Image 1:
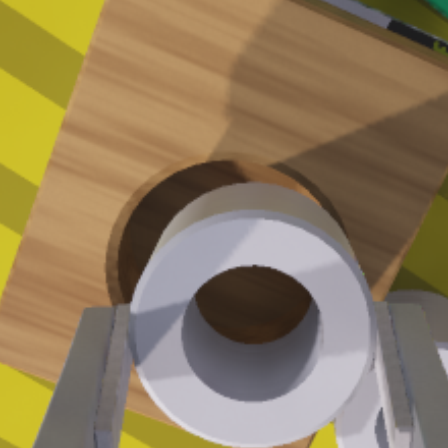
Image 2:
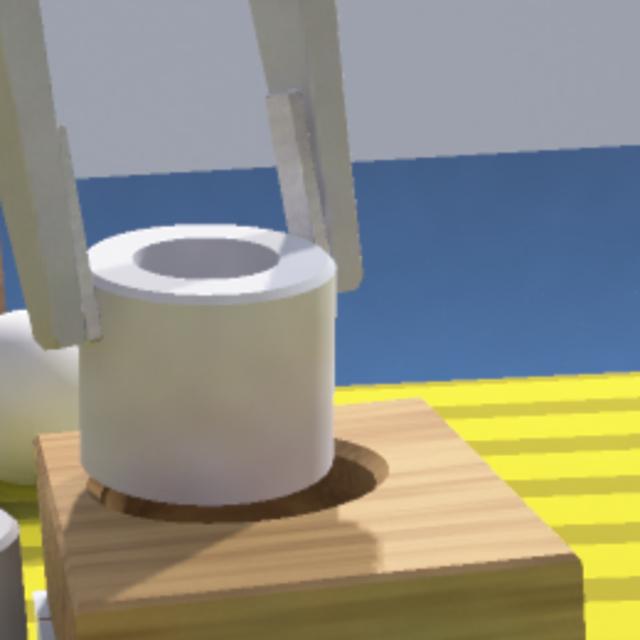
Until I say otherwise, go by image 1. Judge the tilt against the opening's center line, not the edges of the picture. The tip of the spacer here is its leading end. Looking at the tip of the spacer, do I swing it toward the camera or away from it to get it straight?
Toward

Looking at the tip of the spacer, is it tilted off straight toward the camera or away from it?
Away

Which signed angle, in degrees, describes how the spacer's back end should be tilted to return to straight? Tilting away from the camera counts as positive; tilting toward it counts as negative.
+7°

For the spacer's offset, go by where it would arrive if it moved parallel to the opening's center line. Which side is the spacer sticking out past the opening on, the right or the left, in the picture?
right

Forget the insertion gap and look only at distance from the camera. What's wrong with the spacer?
Too far from the camera.
